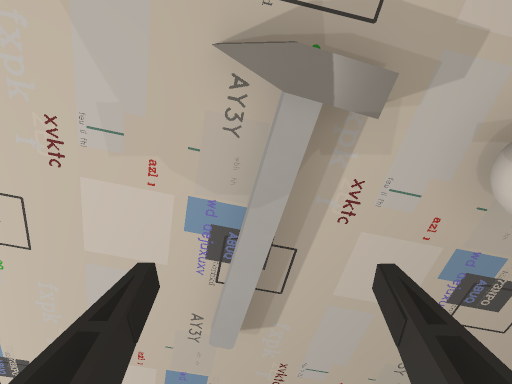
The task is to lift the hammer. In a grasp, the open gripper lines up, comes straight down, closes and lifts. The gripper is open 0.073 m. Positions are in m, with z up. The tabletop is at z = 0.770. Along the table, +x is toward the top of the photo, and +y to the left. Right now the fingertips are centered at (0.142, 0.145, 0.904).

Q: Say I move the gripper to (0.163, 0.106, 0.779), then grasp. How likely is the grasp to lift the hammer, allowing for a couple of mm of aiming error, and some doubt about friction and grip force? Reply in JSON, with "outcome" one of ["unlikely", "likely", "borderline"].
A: {"outcome": "borderline"}

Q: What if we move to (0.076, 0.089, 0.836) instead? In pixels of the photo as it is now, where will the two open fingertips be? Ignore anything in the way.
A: (294, 281) and (411, 282)

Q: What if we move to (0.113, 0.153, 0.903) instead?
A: (150, 330) and (340, 333)
